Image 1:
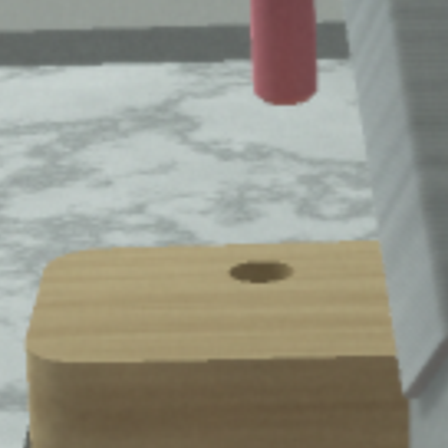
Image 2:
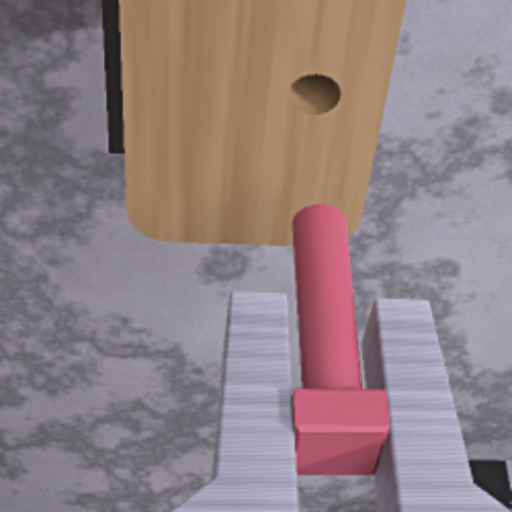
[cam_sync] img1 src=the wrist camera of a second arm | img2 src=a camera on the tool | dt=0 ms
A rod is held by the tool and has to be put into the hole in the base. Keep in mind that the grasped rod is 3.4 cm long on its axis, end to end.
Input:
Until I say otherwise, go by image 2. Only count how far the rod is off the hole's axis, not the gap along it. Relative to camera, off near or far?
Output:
Far
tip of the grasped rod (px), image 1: (285,99)
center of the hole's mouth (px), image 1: (261,271)
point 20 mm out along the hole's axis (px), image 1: (254,84)
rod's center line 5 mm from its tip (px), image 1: (284,52)
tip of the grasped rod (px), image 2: (318,217)
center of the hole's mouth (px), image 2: (314,95)
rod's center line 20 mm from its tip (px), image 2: (329,349)
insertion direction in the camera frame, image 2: [-0.06, -0.82, 0.57]
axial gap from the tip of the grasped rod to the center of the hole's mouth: 18.3 mm
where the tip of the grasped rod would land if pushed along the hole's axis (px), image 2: (310,113)
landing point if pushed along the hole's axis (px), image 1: (291,271)
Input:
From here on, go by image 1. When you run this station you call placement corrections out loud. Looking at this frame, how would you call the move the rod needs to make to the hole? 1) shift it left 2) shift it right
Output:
1
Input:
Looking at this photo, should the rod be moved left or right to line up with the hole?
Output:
It should be moved left.
